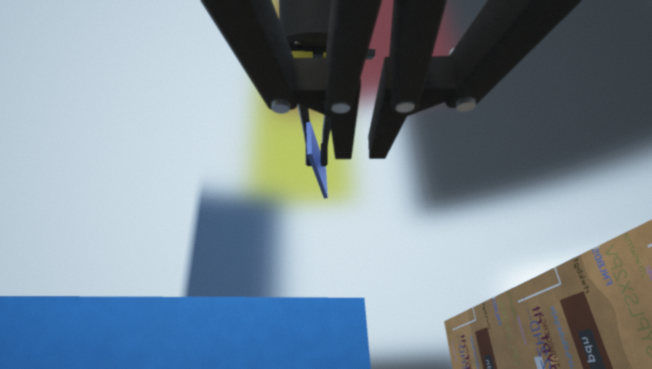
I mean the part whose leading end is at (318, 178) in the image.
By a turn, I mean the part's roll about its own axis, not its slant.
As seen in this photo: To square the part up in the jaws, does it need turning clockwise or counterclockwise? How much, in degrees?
clockwise, 17°
